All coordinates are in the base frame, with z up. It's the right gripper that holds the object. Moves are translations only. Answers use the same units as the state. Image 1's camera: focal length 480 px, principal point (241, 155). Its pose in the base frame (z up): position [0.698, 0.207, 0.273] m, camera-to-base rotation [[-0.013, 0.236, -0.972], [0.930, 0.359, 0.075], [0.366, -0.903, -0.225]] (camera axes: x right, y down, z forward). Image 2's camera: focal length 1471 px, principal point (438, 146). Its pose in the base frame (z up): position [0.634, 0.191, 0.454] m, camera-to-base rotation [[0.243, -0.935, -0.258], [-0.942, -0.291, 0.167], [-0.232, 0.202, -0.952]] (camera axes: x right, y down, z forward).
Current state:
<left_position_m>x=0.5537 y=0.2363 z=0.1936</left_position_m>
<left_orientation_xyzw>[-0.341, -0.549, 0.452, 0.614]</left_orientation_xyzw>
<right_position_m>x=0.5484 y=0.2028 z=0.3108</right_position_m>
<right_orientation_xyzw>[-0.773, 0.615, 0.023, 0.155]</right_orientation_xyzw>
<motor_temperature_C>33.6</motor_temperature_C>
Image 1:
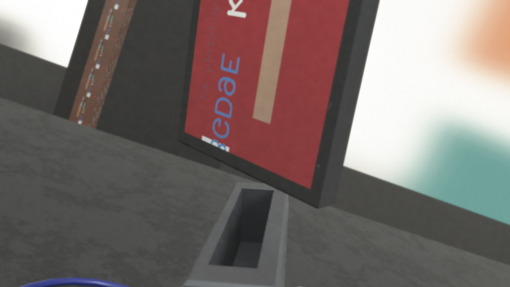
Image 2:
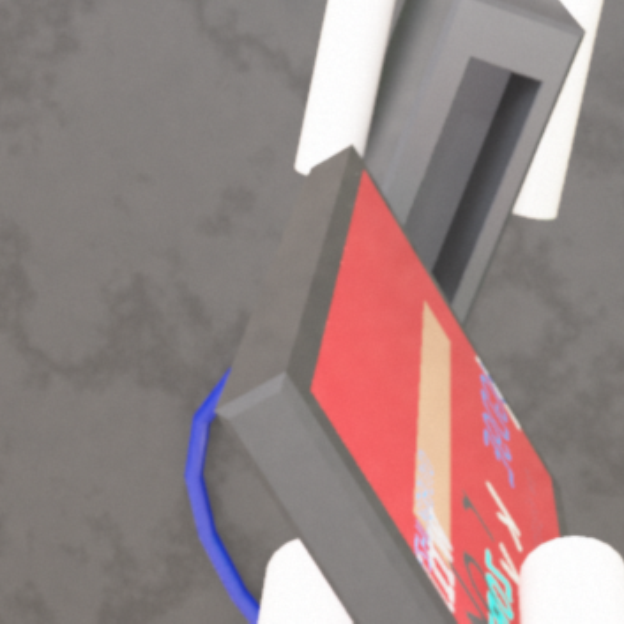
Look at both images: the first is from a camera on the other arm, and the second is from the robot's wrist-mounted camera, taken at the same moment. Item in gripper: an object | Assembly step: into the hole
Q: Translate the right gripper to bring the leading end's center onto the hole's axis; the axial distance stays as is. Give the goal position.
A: x=0.5534 y=0.2039 z=0.3113
